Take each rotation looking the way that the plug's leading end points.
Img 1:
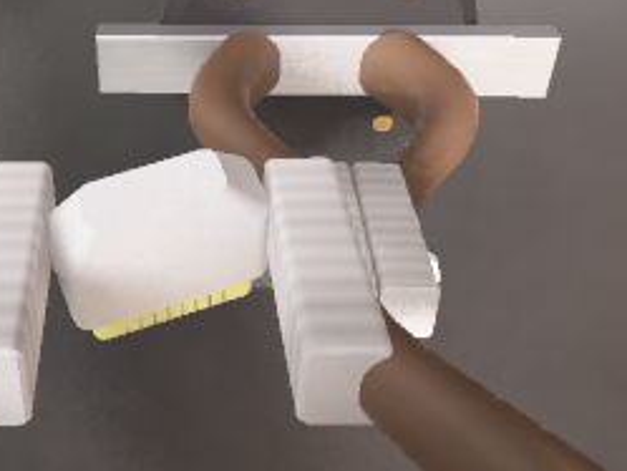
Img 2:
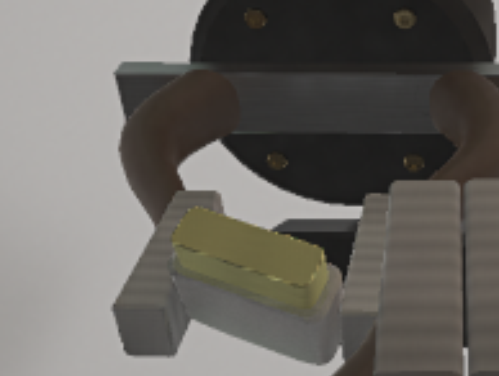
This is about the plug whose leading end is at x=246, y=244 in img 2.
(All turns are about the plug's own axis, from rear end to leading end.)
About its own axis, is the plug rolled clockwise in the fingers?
No
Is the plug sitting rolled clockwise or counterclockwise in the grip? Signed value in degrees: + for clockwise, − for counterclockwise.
-16.0
